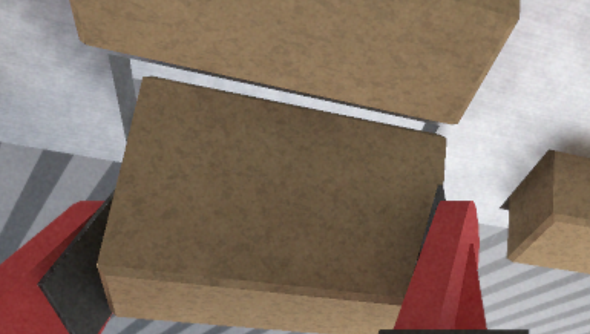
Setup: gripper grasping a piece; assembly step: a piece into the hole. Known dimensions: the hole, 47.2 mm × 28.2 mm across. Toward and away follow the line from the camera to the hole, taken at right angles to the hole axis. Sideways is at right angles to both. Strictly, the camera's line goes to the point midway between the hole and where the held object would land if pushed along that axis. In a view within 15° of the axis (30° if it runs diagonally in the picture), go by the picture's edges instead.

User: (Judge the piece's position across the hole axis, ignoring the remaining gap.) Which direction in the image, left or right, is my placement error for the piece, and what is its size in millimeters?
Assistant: Right, 2.8 mm
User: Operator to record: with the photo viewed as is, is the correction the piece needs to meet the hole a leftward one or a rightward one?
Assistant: Leftward
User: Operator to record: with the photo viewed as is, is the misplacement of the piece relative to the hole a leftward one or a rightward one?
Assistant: Rightward
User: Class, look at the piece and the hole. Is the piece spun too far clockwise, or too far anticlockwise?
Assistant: clockwise
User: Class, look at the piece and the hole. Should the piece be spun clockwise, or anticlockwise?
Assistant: anticlockwise
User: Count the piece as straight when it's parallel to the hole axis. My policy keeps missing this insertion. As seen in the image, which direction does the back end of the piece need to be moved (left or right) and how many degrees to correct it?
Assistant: Left, 2 degrees
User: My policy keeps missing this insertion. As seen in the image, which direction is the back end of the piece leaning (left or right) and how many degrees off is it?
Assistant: Right, 2 degrees
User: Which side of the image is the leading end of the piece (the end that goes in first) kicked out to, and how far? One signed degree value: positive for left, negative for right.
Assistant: 2°
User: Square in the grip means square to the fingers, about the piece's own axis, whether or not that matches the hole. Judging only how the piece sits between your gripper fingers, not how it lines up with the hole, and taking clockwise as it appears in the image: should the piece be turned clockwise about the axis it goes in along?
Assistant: No
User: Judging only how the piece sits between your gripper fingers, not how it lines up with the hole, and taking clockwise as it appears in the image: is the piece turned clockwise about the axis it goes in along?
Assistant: Yes
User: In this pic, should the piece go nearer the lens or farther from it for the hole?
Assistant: Farther
